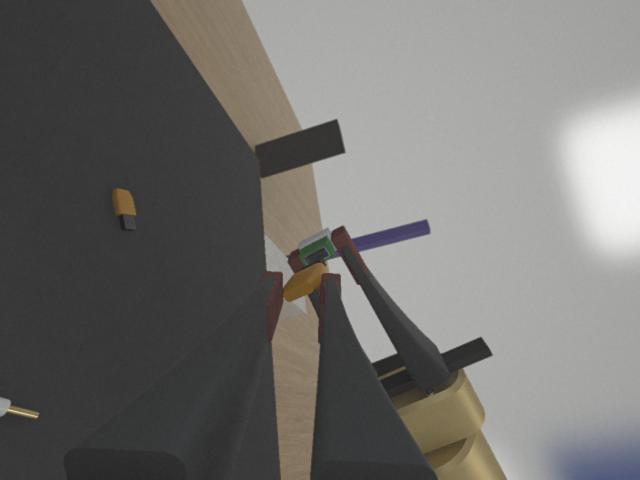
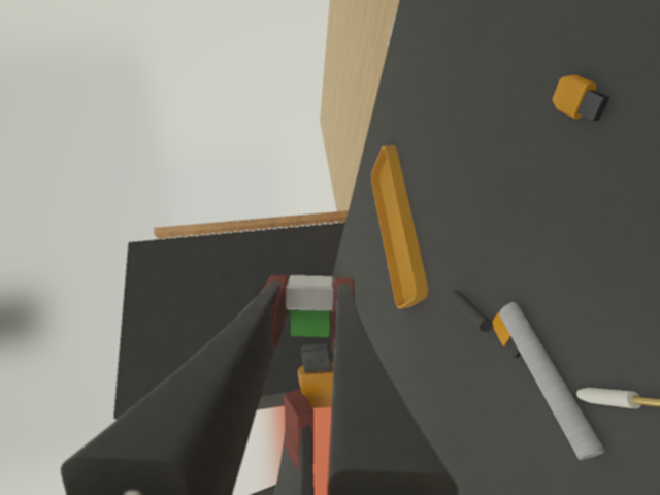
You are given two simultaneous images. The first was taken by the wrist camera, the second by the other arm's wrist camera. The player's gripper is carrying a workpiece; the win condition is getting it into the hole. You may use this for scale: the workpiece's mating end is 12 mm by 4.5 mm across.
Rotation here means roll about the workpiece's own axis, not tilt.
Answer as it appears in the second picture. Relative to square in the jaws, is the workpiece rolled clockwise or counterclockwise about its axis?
Clockwise

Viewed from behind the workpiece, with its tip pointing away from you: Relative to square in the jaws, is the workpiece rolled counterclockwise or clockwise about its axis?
Counterclockwise

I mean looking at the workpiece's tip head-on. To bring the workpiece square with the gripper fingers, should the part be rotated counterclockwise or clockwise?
Counterclockwise

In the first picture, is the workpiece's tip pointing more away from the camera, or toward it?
Away
